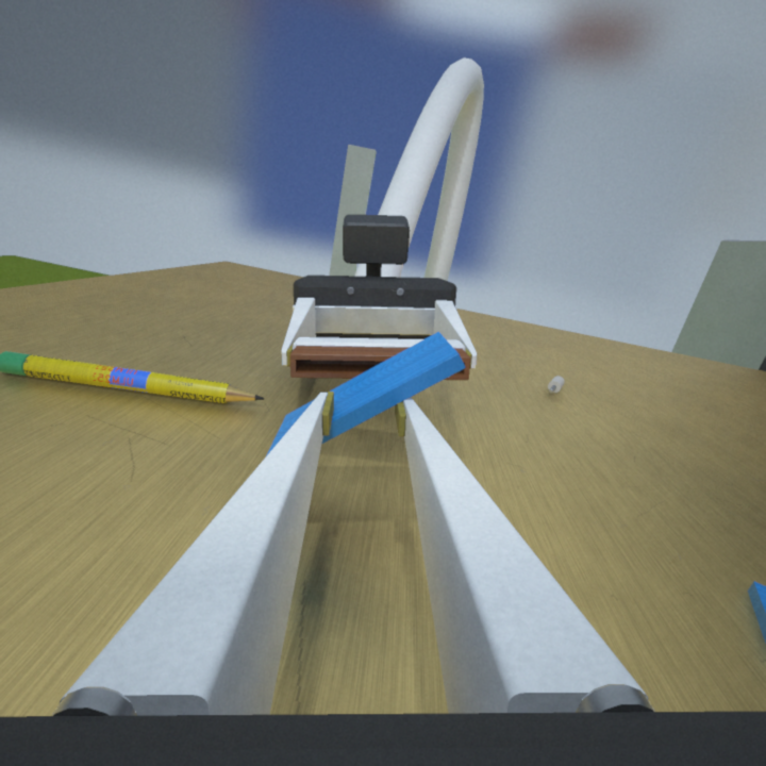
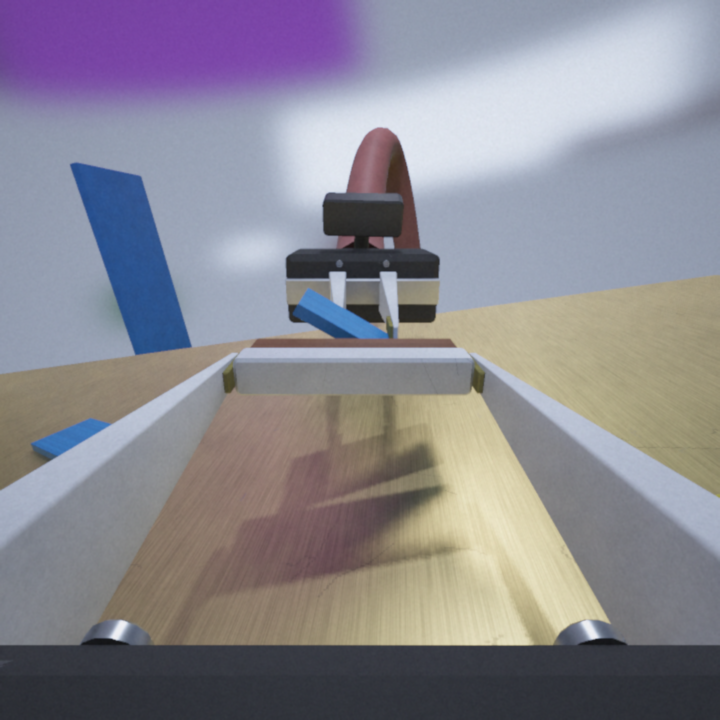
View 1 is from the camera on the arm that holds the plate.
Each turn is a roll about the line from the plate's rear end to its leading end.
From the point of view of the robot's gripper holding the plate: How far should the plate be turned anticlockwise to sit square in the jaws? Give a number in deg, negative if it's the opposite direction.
-31
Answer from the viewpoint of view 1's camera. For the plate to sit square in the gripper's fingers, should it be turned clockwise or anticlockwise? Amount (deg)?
31° clockwise
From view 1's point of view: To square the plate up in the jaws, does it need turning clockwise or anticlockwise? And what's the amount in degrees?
31° clockwise
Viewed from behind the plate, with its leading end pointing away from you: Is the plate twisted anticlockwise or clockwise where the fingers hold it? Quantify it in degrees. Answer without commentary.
31° anticlockwise
